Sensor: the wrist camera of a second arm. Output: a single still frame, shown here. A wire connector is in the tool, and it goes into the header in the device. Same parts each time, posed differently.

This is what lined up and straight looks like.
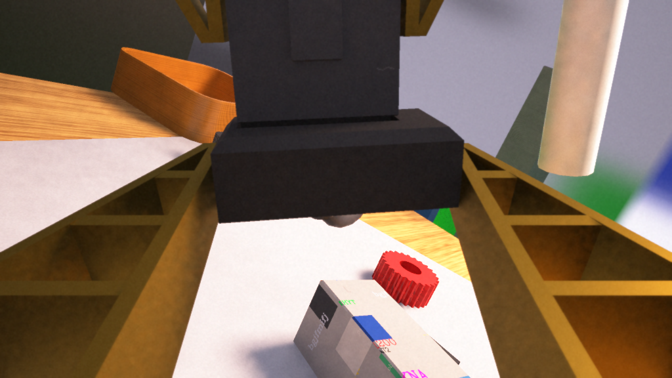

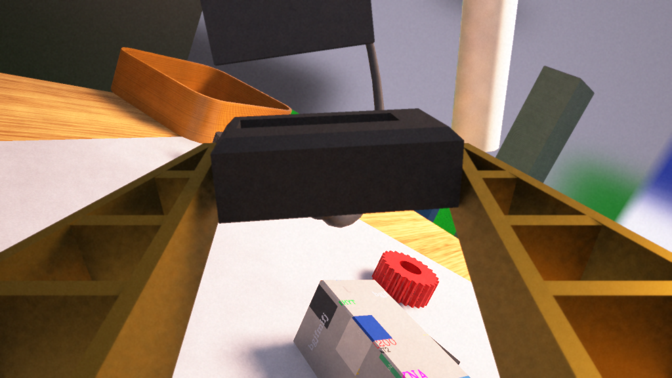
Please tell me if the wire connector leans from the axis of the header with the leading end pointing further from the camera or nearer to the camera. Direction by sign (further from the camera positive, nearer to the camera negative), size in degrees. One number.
1

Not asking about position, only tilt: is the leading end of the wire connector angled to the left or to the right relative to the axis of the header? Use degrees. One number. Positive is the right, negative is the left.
6

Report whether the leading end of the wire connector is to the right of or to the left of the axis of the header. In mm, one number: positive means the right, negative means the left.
-4.3

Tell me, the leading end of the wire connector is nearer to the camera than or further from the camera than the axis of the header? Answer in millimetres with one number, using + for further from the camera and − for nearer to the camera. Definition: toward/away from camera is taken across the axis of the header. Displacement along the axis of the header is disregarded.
4.4

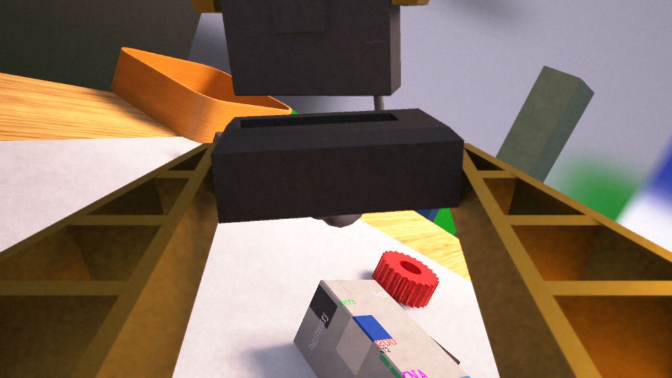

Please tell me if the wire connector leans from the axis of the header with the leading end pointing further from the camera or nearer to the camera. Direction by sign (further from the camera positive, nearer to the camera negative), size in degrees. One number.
3

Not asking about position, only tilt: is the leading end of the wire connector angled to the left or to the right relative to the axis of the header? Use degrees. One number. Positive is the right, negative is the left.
2

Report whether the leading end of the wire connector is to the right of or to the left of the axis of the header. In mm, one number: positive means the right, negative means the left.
-0.1

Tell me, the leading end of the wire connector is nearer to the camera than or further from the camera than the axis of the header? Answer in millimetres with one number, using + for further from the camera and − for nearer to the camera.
-3.1

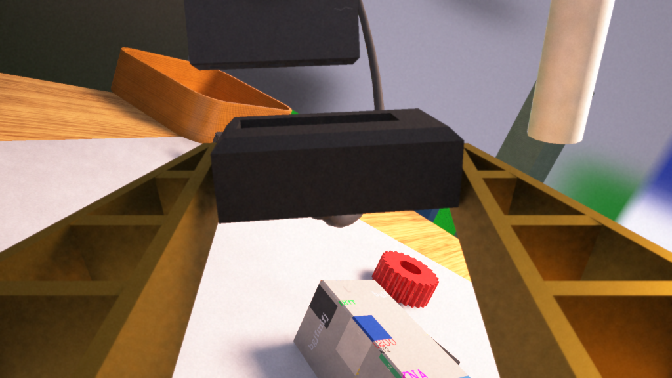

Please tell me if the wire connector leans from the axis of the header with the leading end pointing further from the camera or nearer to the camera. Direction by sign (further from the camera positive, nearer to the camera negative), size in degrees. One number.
-12

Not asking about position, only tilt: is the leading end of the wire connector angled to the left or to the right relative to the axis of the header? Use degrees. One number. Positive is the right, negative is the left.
0

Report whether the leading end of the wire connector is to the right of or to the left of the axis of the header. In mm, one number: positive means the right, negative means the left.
-7.9

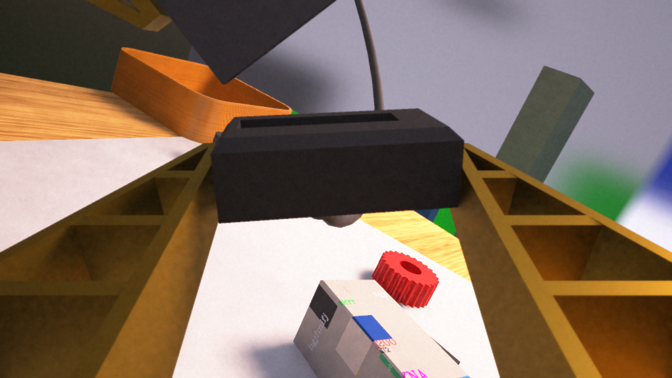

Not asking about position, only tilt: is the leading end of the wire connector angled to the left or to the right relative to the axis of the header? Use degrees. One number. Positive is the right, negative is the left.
34

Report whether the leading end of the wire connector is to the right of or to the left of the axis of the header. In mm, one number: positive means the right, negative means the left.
-4.0

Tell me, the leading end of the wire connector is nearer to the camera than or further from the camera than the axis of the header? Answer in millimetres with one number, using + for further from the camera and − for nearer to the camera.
-4.0

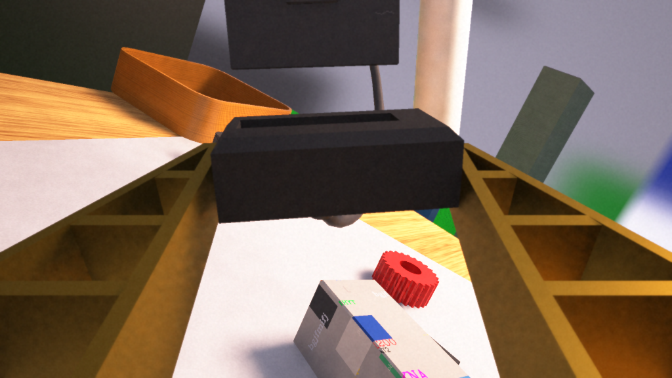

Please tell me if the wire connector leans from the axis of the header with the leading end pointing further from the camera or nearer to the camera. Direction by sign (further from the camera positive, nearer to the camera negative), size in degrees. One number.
-1

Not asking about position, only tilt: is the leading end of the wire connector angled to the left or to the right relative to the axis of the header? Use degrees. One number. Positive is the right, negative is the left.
0

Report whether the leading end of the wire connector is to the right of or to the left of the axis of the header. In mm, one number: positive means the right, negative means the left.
0.0

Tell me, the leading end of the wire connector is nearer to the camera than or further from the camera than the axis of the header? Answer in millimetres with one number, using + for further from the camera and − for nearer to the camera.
0.0

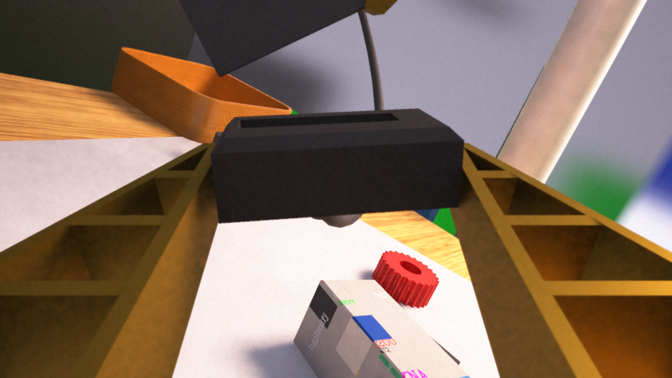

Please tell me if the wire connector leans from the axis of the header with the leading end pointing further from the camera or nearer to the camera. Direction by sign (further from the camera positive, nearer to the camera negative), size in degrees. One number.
1

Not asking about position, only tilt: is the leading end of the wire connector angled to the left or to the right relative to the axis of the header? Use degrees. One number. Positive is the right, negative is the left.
22

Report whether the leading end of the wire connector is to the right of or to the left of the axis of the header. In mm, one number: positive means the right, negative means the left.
-4.4

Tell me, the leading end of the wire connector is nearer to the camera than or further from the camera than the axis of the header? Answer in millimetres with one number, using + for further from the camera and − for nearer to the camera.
3.3

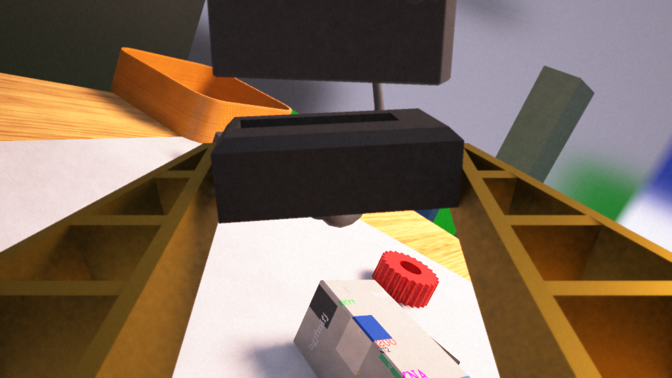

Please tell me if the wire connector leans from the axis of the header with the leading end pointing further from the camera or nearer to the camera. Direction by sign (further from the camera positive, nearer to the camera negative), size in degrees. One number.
-1

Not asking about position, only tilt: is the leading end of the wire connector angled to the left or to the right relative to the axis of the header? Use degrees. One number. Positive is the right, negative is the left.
-2

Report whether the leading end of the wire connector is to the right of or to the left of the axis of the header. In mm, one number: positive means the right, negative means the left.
2.0

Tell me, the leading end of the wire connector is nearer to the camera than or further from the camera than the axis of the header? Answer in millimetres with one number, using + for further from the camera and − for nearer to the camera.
-30.7
